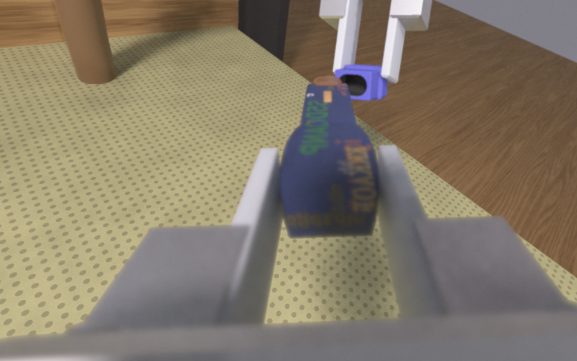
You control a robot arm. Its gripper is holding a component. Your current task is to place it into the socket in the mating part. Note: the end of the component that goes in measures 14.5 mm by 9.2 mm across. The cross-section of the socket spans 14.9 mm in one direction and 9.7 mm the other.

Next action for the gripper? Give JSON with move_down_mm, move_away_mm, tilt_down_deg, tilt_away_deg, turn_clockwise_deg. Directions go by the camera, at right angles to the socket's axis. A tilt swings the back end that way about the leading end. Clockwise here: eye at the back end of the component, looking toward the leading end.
{"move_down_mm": 2.6, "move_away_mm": -11.1, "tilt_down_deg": -16, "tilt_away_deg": 25, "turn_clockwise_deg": 0}

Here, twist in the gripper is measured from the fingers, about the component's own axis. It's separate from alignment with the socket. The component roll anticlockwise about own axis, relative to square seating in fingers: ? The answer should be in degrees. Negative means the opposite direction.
0

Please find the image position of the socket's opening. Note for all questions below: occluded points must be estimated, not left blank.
(351, 85)

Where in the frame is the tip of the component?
(327, 85)

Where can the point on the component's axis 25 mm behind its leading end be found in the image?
(327, 102)

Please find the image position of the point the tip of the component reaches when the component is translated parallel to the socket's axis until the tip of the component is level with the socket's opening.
(330, 84)
